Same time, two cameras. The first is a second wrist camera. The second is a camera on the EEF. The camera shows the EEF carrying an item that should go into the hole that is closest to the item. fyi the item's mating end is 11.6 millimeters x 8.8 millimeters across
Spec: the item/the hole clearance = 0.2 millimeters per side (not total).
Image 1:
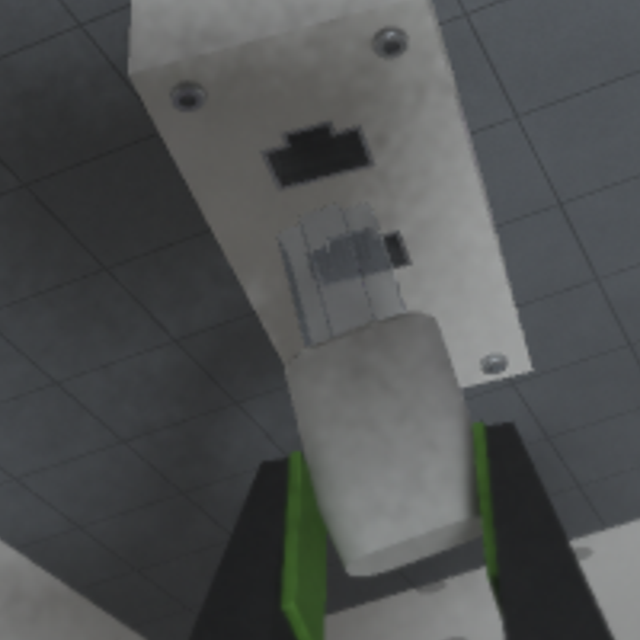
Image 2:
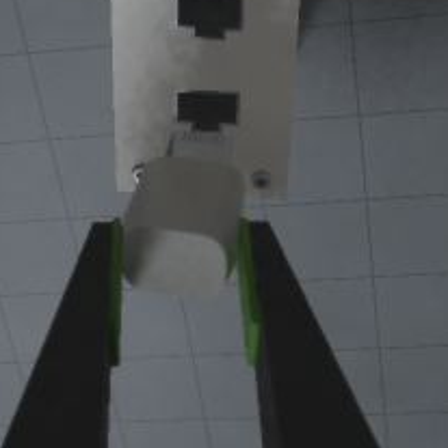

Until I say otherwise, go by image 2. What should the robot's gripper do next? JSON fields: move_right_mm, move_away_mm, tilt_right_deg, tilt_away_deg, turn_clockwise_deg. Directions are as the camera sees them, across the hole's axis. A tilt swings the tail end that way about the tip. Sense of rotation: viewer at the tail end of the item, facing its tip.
{"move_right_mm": 0.3, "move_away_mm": -0.8, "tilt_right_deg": 6, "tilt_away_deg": 13, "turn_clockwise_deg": 0}
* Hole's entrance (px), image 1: (318, 158)
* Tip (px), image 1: (327, 227)
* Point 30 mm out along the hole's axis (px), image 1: (344, 369)
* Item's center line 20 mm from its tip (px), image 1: (375, 389)
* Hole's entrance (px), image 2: (206, 107)
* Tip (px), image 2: (204, 149)
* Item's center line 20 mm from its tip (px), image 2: (188, 204)
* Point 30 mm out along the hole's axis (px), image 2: (203, 218)
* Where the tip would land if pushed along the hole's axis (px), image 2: (205, 111)
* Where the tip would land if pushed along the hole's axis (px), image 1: (319, 154)
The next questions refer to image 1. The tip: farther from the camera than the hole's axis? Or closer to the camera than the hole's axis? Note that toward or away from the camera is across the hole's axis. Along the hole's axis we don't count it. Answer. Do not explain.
Closer
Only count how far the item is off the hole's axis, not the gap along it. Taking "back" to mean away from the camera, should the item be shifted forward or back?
back
